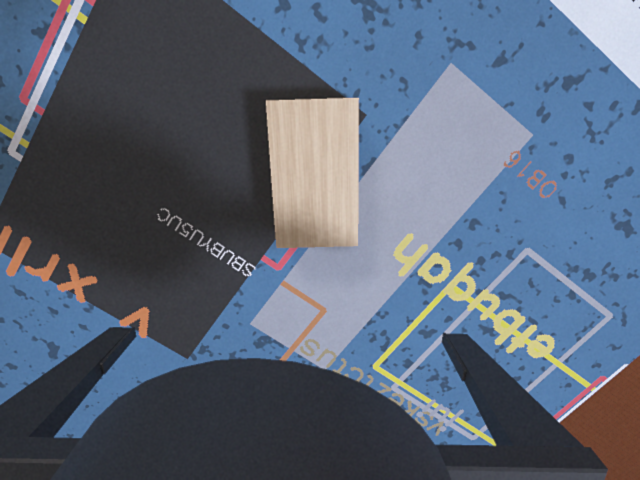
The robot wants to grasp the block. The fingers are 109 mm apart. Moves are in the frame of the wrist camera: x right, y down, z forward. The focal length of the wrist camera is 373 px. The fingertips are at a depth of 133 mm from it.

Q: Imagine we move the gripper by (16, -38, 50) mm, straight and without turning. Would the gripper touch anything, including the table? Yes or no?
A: No

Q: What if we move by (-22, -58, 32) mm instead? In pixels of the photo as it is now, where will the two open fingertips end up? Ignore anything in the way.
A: (121, 182) and (368, 187)

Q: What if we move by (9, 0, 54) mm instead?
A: (206, 305) and (424, 309)

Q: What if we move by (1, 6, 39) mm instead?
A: (179, 322) and (415, 327)

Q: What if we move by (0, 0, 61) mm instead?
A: (194, 302) and (403, 306)

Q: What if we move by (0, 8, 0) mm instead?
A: (136, 354) and (441, 360)

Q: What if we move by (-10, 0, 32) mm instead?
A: (148, 313) and (395, 318)

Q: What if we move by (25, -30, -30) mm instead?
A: (173, 248) and (567, 255)

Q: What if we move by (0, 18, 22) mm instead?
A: (162, 362) and (424, 367)
